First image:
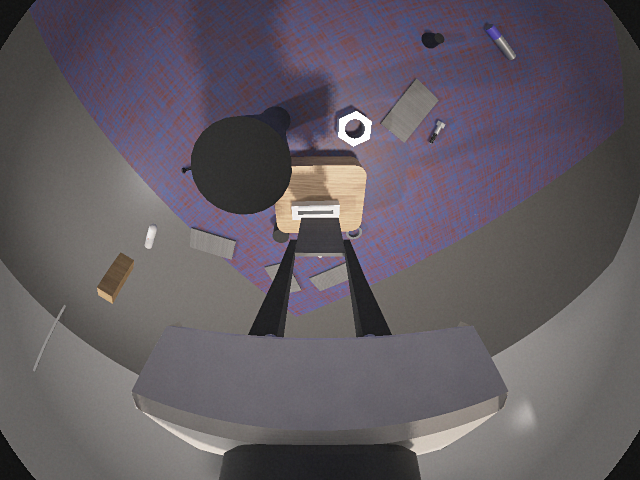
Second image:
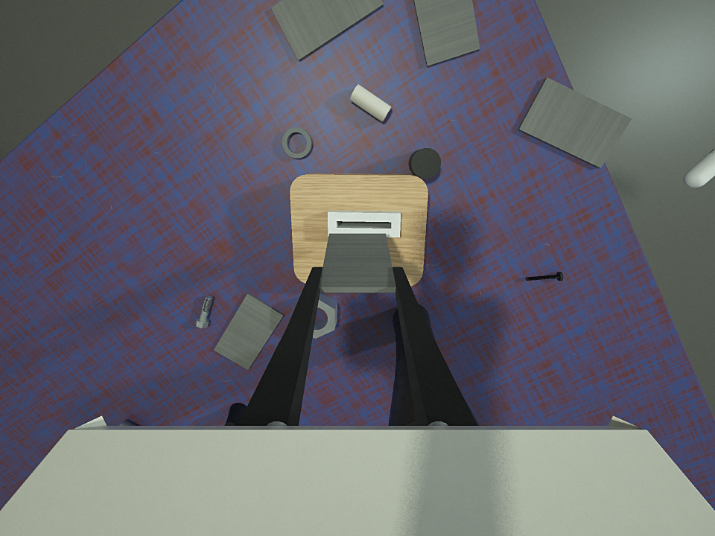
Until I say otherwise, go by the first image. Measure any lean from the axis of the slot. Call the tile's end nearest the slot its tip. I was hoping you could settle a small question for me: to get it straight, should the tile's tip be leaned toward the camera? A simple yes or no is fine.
Yes
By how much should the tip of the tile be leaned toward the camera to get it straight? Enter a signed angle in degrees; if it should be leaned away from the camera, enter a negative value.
11°
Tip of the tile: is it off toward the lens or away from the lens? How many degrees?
Away from the lens, 11°
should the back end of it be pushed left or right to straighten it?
right
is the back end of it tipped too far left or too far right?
left
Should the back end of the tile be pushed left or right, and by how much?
Right, 3°
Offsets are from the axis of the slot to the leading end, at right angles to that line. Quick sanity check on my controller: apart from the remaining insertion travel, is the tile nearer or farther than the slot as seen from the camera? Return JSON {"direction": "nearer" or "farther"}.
{"direction": "nearer"}
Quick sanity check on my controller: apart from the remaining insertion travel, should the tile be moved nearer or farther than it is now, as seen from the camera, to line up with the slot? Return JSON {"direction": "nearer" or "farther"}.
{"direction": "farther"}
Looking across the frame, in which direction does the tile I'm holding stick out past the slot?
To the right.
